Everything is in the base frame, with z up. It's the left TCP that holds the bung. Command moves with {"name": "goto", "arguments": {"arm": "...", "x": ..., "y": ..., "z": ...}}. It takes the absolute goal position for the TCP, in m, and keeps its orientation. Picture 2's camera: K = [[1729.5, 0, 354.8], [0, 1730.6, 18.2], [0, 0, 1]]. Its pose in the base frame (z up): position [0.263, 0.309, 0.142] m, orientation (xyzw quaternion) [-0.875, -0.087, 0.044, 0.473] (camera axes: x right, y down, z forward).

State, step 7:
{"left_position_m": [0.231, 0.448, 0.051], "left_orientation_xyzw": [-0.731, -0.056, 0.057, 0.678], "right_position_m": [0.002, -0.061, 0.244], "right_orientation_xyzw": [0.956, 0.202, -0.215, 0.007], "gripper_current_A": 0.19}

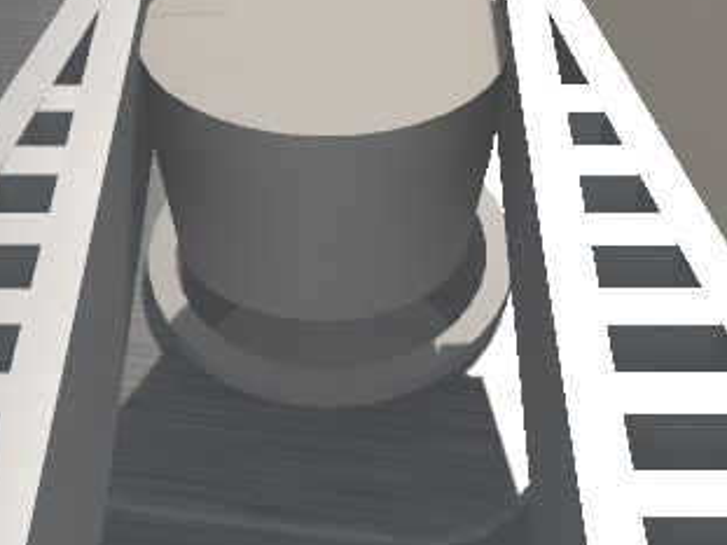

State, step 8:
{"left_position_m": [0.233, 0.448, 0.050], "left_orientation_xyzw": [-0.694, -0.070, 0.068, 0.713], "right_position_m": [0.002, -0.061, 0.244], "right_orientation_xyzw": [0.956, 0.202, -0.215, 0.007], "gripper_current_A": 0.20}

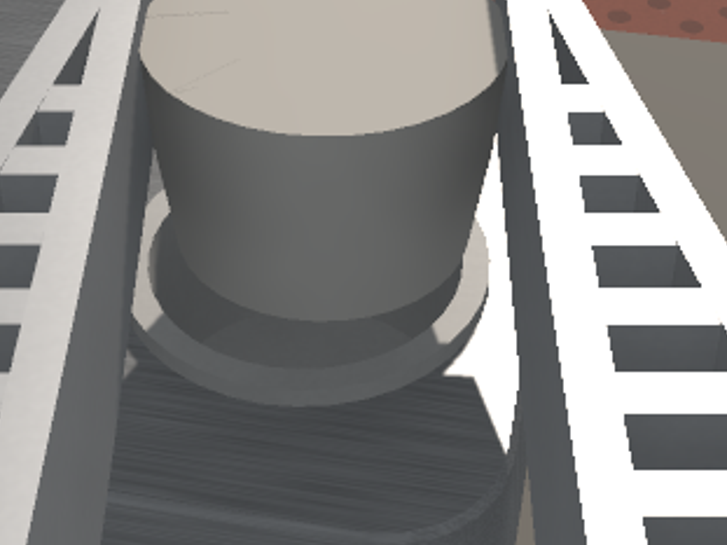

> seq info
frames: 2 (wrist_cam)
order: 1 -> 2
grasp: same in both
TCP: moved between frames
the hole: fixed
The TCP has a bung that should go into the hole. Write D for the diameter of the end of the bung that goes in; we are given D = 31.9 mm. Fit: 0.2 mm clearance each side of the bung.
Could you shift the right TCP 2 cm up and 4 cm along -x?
{"name": "goto", "arguments": {"arm": "right", "x": -0.038, "y": -0.061, "z": 0.264}}
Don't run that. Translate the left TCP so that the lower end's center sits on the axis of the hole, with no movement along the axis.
{"name": "goto", "arguments": {"arm": "left", "x": 0.230, "y": 0.453, "z": 0.050}}
